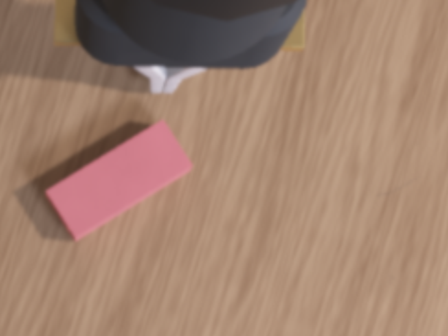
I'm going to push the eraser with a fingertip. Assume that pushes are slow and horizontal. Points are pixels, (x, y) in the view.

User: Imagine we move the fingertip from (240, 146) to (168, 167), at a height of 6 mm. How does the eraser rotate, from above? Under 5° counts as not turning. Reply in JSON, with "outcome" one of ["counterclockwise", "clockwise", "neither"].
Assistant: {"outcome": "neither"}
